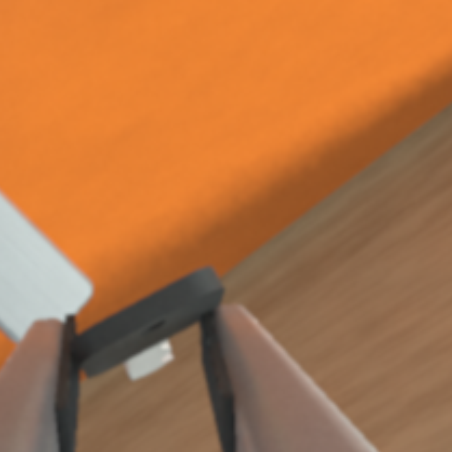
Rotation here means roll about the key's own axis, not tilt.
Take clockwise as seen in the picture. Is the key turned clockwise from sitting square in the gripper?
no

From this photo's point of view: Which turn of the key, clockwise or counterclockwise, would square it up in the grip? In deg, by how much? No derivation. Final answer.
clockwise, 24 deg

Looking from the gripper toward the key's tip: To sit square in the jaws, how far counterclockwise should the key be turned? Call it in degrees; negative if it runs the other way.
-24
